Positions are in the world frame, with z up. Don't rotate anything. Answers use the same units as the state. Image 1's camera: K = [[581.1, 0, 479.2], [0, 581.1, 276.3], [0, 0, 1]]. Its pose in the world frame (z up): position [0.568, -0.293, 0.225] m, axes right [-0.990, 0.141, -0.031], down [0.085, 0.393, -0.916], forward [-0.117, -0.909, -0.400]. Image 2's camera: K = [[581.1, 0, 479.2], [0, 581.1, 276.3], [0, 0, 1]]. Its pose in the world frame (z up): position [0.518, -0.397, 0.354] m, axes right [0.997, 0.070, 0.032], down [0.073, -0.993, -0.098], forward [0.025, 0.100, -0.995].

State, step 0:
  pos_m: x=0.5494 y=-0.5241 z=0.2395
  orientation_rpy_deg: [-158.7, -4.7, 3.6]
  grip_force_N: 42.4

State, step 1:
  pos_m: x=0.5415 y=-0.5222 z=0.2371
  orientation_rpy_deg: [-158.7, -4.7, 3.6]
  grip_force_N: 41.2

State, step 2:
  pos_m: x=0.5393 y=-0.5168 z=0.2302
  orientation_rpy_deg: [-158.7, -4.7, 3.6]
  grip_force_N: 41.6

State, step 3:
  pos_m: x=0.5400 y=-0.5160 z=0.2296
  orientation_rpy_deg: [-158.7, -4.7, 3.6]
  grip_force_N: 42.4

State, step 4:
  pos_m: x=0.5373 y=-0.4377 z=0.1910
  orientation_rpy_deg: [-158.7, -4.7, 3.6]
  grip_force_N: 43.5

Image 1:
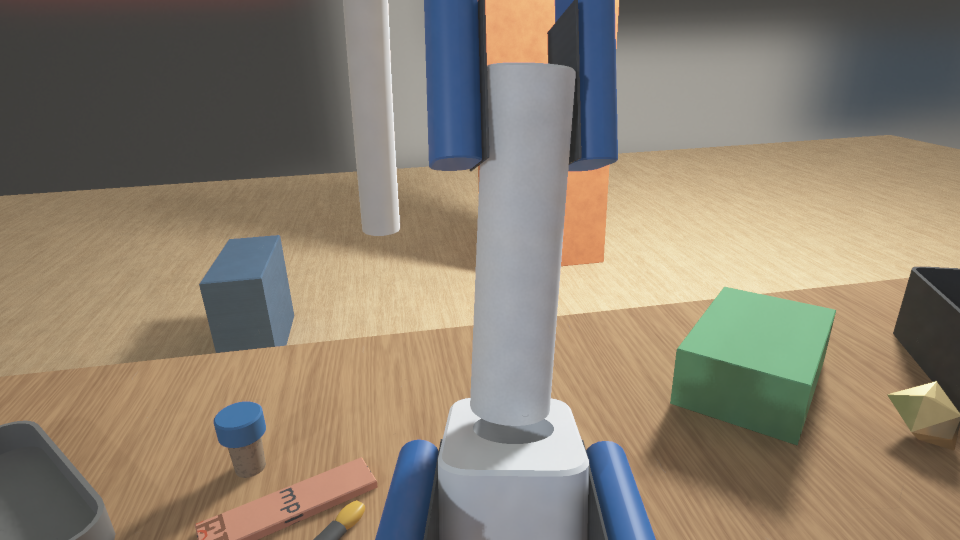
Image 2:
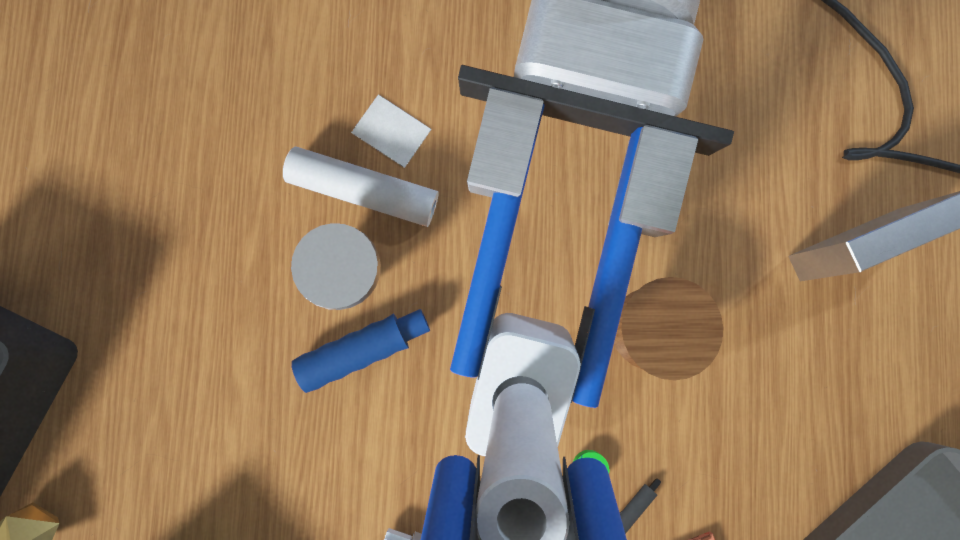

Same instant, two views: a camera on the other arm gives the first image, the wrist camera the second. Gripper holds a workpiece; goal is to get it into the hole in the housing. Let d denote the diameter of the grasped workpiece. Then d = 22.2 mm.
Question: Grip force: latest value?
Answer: 43.5 N

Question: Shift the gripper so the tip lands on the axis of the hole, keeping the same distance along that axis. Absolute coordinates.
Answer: x=0.5365 y=-0.4367 z=0.1912

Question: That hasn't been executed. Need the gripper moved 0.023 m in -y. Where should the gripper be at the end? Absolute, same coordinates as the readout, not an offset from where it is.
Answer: x=0.5373 y=-0.4607 z=0.1910
